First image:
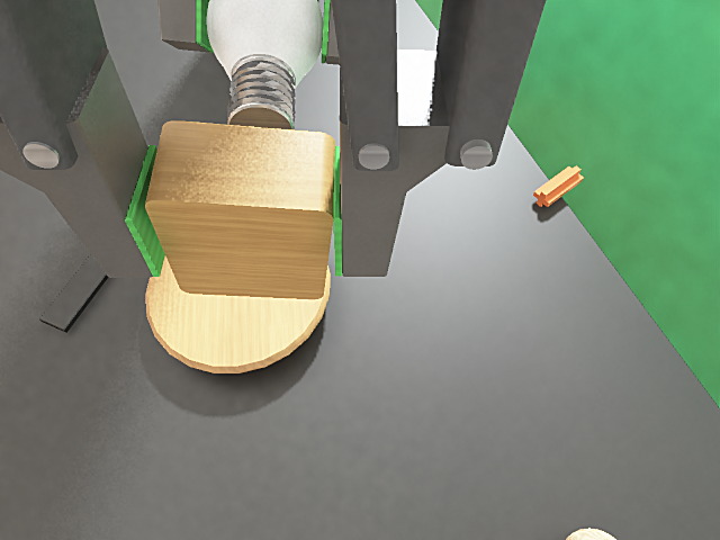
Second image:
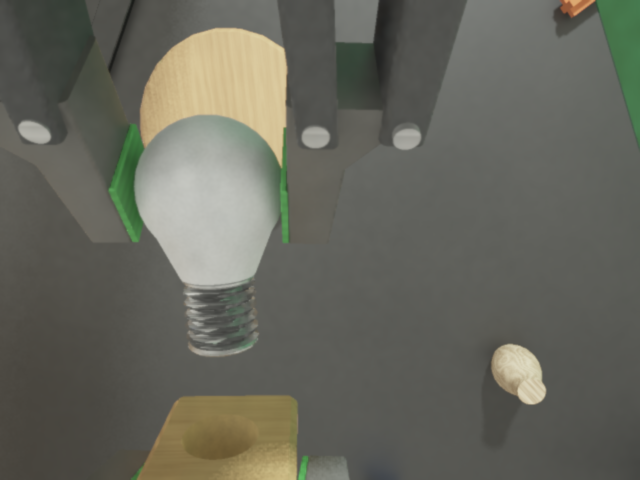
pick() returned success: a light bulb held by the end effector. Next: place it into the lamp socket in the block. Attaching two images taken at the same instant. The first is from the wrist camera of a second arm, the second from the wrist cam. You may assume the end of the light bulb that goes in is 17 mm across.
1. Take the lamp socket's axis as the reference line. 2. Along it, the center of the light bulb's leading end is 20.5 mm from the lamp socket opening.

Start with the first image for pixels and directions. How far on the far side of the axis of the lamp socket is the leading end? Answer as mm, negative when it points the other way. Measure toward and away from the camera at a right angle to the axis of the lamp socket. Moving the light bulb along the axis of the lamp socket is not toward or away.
6.3
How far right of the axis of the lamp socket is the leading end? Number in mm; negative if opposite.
1.1
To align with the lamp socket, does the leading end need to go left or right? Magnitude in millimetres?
1.1 mm left
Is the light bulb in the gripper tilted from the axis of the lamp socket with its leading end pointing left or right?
right
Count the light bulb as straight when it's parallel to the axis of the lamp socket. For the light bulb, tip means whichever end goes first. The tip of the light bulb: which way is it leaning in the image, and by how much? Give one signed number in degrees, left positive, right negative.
-3°
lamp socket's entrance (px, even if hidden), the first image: (250, 180)
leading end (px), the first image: (260, 129)
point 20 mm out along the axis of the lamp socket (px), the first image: (258, 112)
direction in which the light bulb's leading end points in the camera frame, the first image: [0.05, 0.89, -0.45]
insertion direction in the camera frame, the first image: [0.00, 0.89, -0.46]
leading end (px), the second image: (223, 342)
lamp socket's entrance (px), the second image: (220, 435)
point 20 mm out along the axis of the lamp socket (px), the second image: (218, 356)
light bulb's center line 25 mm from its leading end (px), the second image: (216, 240)
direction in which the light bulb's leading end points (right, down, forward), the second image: [0.03, 0.98, 0.21]
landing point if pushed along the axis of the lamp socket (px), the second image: (225, 419)
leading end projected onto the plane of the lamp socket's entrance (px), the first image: (253, 197)
